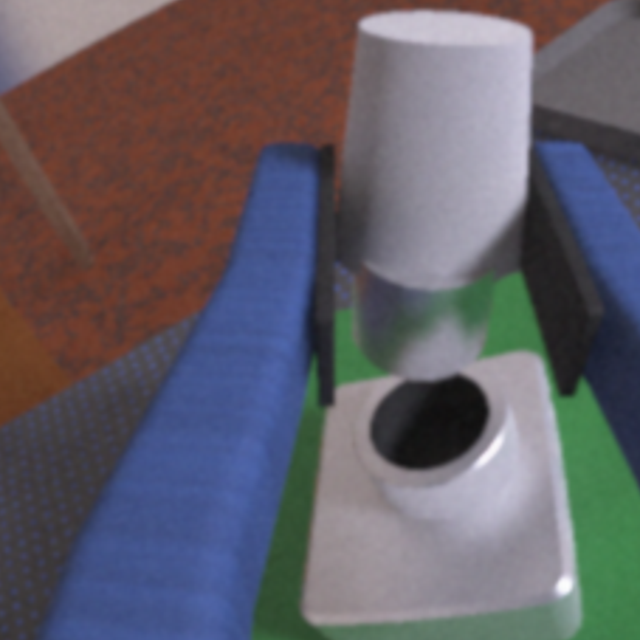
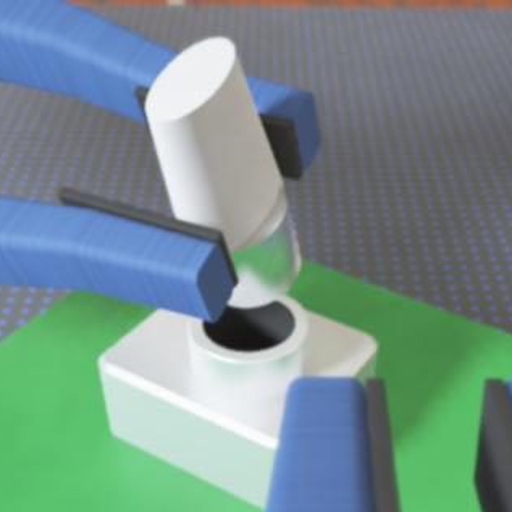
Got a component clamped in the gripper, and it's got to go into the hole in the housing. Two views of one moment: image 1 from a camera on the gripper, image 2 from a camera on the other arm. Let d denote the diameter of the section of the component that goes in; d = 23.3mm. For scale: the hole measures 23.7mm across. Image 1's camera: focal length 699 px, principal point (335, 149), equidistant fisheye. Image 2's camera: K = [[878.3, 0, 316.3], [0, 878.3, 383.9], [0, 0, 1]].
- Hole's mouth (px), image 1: (428, 418)
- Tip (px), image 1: (418, 333)
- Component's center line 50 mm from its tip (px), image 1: (443, 65)
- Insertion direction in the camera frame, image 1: [0.34, 0.82, 0.47]
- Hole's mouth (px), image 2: (249, 322)
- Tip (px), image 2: (252, 268)
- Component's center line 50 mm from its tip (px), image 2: (198, 102)
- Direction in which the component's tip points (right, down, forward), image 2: [0.14, 0.51, 0.85]
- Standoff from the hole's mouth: 19.8 mm
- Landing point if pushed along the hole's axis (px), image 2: (254, 334)
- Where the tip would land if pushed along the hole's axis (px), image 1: (445, 400)
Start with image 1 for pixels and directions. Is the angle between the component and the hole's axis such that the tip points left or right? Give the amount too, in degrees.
Left, 19°
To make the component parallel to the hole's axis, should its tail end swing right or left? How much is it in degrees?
Left, 19°
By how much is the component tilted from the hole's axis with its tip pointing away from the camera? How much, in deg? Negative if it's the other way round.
+5
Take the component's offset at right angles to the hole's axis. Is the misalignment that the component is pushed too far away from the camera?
Yes
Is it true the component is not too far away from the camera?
No
